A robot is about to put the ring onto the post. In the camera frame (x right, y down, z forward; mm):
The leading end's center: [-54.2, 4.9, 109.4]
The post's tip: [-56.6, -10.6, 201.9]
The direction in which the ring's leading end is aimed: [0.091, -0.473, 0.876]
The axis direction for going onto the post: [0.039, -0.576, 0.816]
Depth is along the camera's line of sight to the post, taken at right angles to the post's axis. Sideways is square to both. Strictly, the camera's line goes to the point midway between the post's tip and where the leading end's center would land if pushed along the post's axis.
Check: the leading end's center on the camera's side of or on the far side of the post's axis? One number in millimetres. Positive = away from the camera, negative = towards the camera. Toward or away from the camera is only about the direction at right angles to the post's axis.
-36.7

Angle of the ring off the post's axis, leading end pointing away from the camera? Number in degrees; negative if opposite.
4

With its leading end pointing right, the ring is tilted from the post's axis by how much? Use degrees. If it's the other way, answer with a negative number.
6

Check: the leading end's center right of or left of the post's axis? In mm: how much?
left, 18.4 mm
